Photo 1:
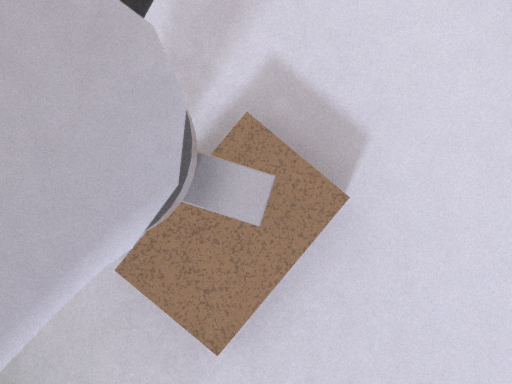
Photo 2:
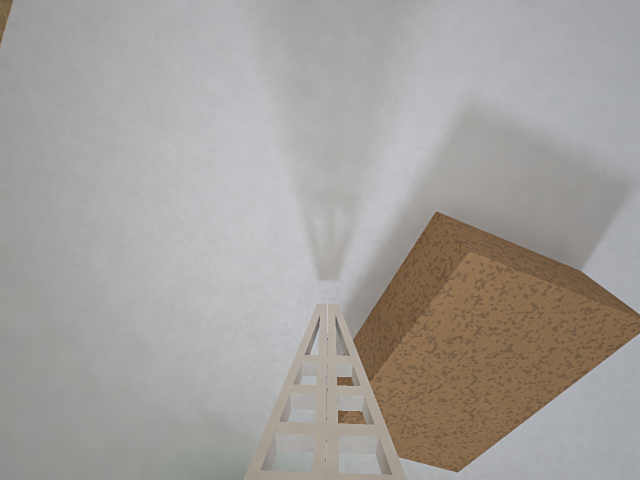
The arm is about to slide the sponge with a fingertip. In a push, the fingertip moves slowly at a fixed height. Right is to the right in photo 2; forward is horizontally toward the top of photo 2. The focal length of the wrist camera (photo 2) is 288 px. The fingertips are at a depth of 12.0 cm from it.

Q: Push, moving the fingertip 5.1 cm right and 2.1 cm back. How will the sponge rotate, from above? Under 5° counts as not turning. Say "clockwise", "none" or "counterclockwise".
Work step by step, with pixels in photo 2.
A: The push goes from (327, 308) to (442, 346).
In photo 2, it goes mostly right.
The center of mass is at (448, 358). Projected to the push's height, it's at (443, 347).
The push's line passes through the center of mass.
Pushing right, through the center of mass, slides it with almost no turn.
Answer: none
